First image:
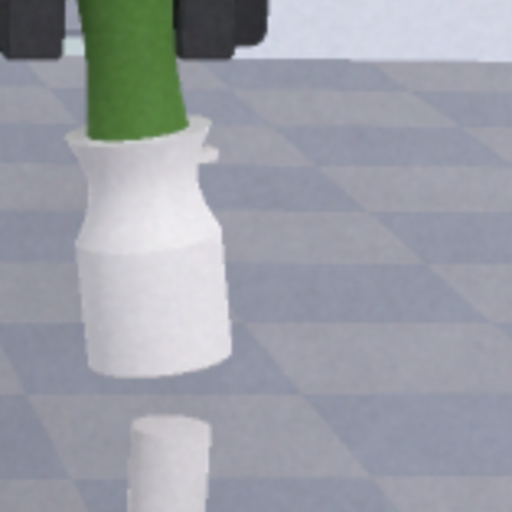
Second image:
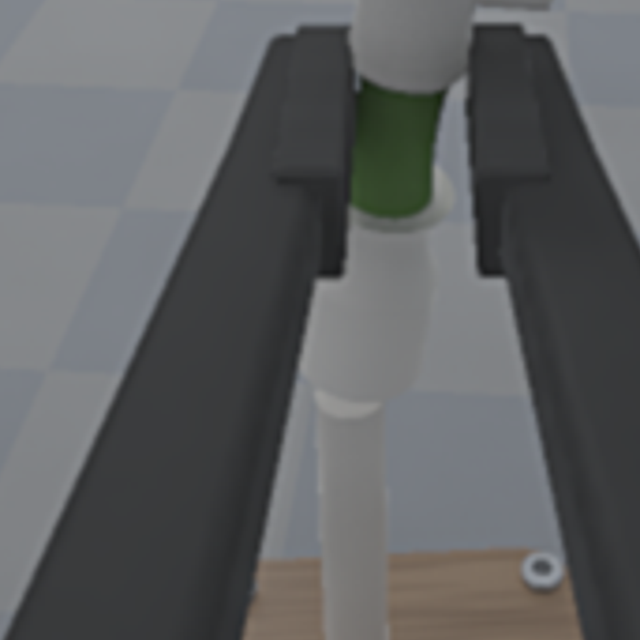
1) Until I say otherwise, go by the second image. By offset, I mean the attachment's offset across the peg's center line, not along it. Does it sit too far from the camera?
No.
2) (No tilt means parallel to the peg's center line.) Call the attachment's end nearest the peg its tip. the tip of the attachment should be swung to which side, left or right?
right
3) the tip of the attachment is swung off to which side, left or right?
left
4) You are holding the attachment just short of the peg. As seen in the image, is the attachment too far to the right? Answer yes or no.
Yes
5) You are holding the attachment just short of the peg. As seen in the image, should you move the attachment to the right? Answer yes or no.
No
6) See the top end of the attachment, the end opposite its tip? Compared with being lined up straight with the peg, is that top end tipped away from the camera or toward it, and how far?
Toward the camera, 3 degrees.
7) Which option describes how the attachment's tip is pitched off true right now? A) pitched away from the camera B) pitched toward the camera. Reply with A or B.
A
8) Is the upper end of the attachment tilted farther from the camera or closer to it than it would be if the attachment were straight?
closer
